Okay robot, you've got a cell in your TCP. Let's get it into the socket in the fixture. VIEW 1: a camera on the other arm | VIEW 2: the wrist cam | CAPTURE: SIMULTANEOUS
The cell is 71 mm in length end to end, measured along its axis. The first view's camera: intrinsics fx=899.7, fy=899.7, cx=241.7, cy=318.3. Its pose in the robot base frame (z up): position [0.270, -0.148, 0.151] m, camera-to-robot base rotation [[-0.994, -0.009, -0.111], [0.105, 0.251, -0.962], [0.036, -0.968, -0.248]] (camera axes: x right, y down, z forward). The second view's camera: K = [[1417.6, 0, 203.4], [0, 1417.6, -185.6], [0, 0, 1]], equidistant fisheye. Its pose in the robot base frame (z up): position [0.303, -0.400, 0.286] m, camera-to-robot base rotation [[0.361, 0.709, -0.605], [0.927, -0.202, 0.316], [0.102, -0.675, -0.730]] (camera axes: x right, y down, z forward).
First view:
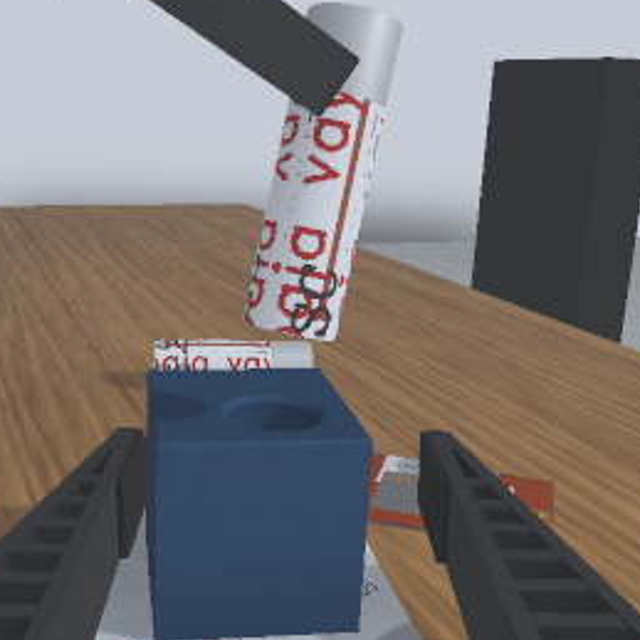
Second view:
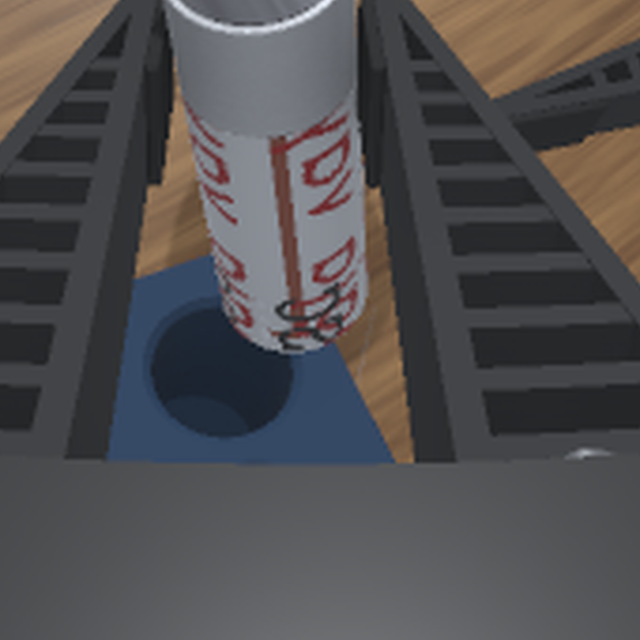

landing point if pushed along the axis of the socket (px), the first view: (283, 425)
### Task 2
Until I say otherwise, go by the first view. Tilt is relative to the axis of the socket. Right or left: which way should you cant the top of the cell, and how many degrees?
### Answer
Left, 9 degrees
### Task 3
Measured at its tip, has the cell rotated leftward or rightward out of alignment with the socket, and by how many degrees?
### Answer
Leftward, 9°
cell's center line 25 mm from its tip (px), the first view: (311, 221)
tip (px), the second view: (294, 290)
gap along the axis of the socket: 22.3 mm
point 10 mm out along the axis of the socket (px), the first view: (275, 372)
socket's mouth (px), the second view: (223, 368)
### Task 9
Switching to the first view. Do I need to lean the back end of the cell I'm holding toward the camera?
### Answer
Yes.
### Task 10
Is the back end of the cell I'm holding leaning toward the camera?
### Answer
No.
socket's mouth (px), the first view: (273, 412)
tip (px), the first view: (288, 331)
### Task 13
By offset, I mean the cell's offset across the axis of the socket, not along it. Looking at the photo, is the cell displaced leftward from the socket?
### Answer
No
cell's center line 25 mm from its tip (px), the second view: (283, 194)
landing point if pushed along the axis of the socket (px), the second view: (272, 345)
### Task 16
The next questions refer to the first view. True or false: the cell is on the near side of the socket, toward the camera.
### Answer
True
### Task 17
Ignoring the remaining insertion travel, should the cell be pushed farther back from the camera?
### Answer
Yes.
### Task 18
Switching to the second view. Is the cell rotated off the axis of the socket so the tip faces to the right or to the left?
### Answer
right
